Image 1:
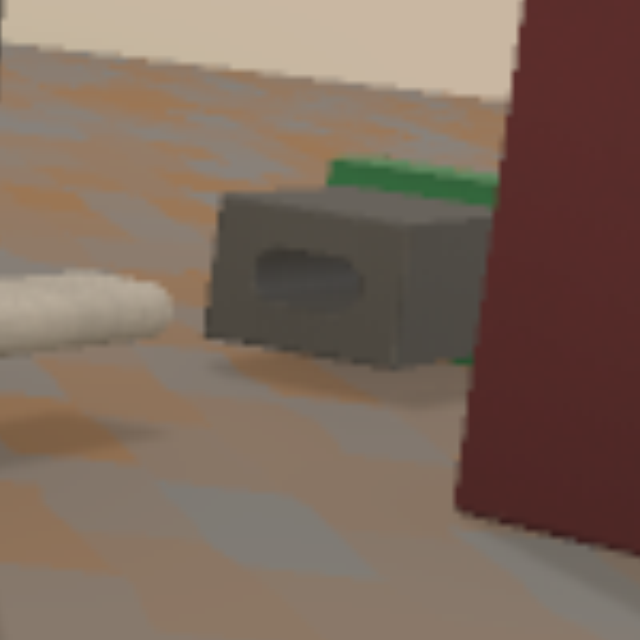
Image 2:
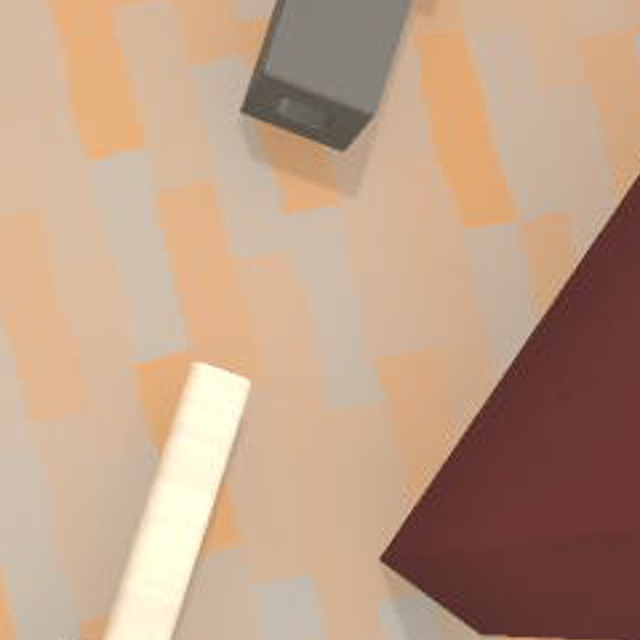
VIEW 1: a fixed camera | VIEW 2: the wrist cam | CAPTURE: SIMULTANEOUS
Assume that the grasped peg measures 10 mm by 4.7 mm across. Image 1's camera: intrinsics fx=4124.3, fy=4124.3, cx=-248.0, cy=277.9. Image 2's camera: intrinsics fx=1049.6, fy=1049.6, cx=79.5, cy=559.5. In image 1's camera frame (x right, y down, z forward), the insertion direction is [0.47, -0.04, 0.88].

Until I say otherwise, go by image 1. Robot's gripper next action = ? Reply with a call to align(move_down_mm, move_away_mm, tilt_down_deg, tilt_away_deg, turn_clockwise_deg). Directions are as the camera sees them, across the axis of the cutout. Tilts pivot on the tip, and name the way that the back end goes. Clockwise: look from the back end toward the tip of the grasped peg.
align(-0.1, 0.0, 0, 0, 0)
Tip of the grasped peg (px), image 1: (115, 305)
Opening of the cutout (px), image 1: (305, 281)
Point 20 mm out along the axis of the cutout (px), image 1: (225, 291)
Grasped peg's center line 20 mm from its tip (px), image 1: (15, 315)
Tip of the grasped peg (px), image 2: (221, 374)
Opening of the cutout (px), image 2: (305, 114)
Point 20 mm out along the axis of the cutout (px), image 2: (268, 229)
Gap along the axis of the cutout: 44.6 mm
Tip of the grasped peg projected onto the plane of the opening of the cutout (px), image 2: (304, 115)
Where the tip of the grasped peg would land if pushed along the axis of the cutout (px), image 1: (305, 282)
